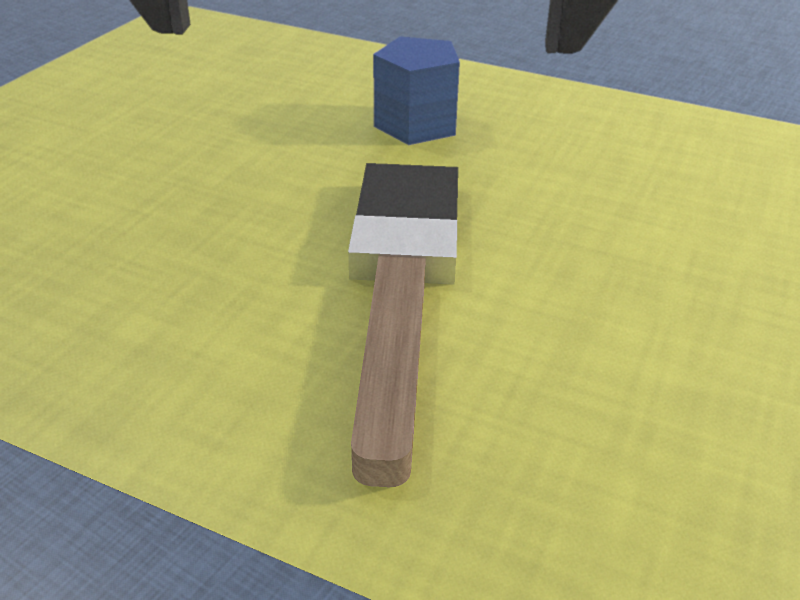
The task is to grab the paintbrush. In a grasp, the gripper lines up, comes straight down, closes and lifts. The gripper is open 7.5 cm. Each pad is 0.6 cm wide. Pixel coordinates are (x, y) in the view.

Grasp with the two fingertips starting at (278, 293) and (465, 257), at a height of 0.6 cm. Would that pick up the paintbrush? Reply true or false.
true
